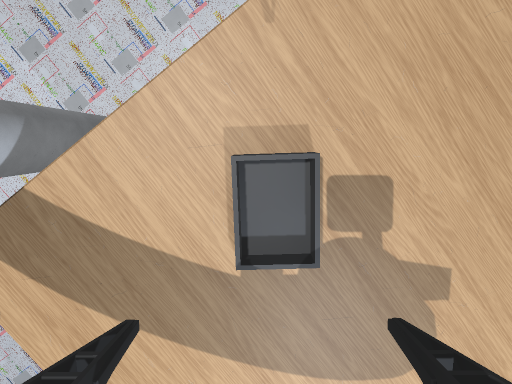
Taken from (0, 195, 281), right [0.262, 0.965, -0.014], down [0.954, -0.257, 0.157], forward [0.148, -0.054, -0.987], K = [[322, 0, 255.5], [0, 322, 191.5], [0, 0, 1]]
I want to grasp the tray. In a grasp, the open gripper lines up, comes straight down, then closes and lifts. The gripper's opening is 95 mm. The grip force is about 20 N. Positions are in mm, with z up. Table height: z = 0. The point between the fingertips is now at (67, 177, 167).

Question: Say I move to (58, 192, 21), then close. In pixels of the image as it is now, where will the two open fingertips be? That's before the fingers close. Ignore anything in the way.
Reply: (217, 210) and (333, 209)

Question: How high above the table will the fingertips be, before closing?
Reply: 21 mm

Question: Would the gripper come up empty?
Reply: No.
